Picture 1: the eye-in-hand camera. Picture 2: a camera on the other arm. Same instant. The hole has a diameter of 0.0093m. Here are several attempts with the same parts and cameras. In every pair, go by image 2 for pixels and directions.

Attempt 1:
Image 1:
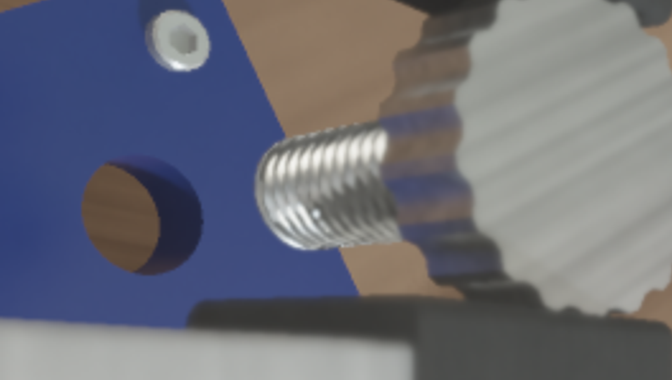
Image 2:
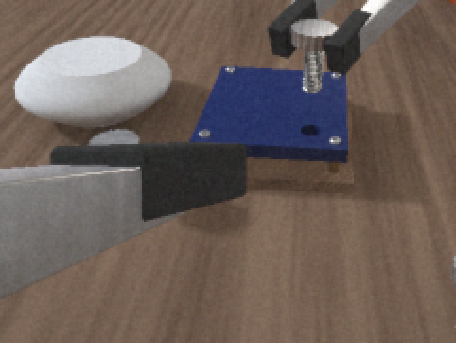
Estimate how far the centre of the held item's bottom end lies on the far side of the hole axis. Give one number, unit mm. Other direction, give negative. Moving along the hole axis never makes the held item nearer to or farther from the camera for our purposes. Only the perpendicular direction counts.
-0.1

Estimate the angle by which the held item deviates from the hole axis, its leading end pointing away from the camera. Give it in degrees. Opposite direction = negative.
0
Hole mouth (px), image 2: [310, 130]

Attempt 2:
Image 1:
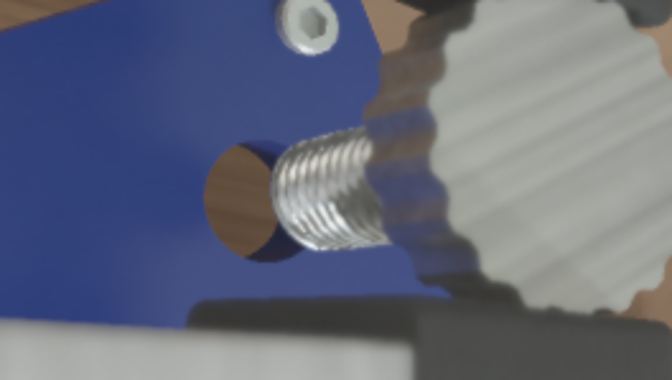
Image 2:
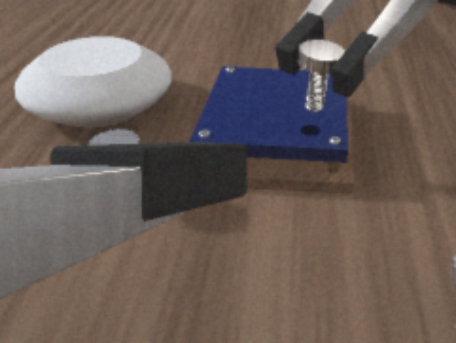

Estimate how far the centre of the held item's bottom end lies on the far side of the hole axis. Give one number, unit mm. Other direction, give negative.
1.4

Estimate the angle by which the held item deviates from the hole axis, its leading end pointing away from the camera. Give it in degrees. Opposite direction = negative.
3
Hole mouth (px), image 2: [310, 130]

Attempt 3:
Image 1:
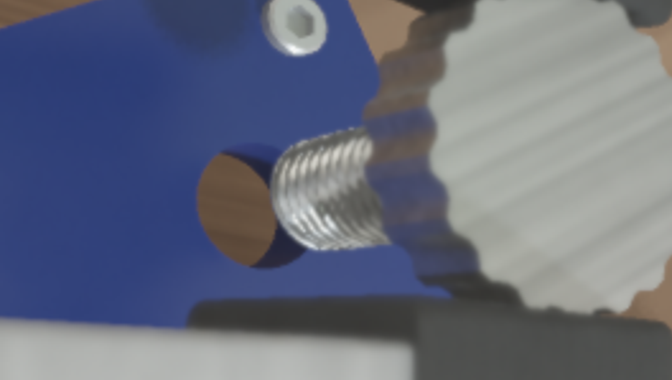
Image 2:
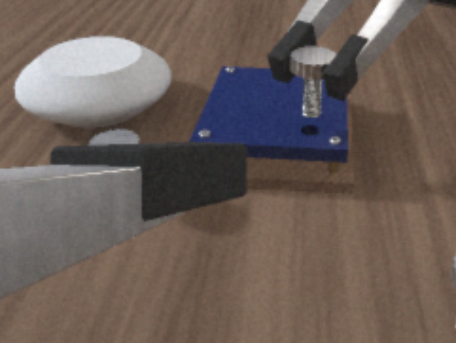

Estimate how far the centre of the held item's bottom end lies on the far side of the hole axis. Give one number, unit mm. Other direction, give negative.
0.0

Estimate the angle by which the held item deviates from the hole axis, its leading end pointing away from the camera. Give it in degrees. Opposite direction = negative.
0
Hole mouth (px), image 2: [310, 130]

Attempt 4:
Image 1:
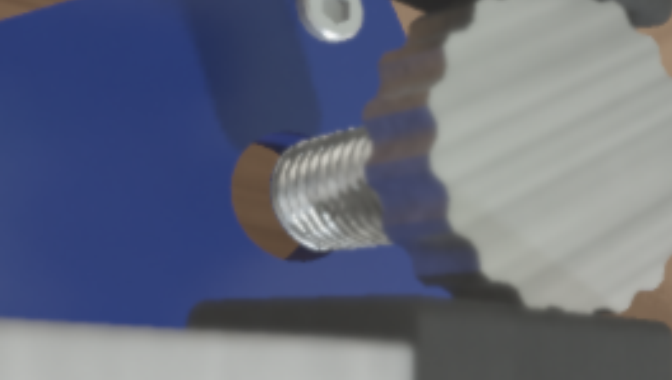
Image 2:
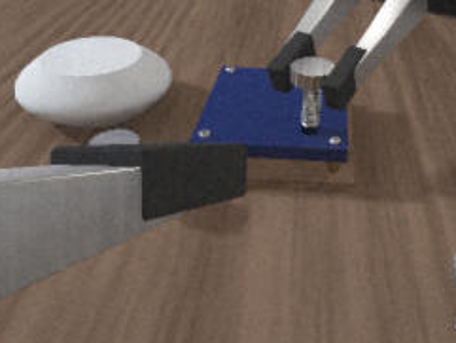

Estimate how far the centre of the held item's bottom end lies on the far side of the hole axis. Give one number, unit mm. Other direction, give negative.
0.1

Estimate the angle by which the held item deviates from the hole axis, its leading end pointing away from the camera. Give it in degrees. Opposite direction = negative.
0
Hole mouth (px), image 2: [310, 130]

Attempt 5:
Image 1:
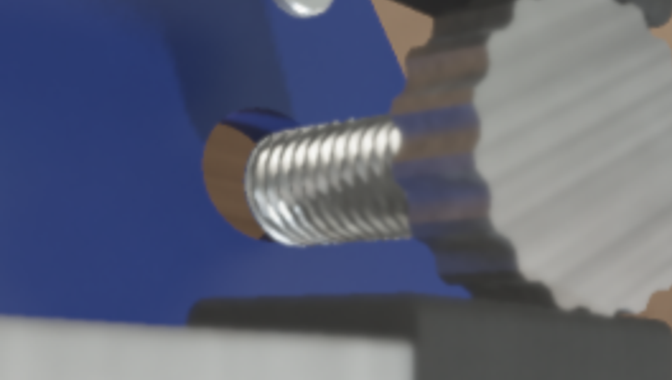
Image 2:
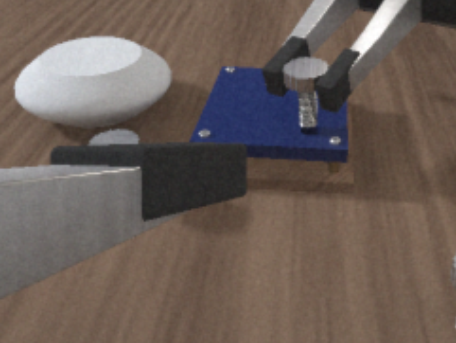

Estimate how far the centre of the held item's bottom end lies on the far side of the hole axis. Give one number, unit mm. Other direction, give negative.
0.8

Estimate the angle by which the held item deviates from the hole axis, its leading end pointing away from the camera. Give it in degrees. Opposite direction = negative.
3
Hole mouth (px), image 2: [310, 130]
